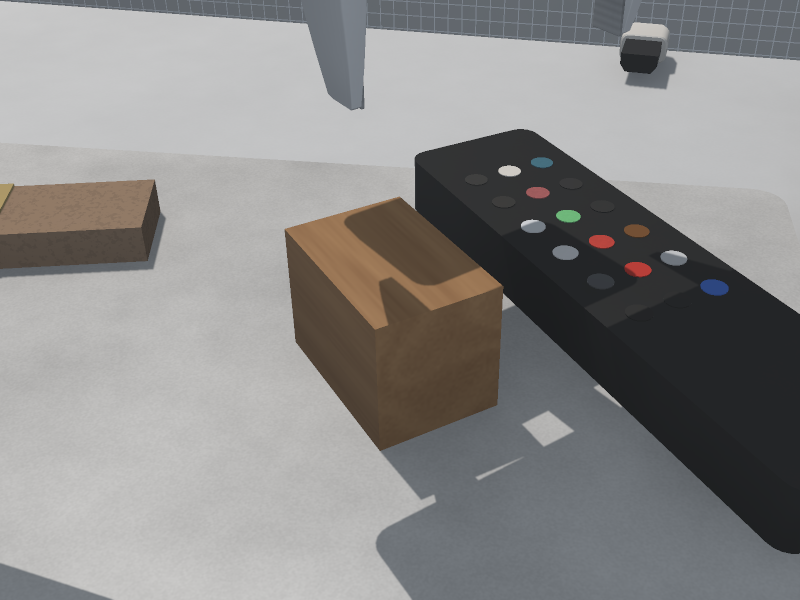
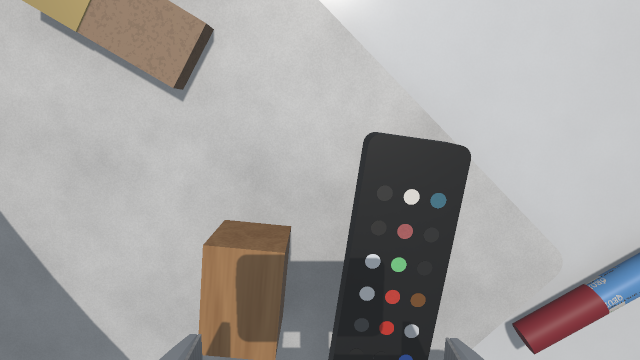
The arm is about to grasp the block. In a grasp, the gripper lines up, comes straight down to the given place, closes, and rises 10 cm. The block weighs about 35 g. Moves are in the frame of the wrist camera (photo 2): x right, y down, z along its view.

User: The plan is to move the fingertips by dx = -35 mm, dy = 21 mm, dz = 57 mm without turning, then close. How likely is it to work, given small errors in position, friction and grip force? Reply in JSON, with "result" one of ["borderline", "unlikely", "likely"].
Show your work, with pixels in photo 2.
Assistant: Open fingertips: (165, 338) and (327, 340)
Their height above the table: 22 mm
Way in: clear.
The fingers overlap it by 14 mm from their tips.
Width at the pads: 32 mm
Once gripped, the pads press on it head-on.
Weight: about 35 g
Center of mass: (248, 285), 24 mm horizontally from the middle of where it's gripped
The pads can hold that.
Answer: {"result": "likely"}
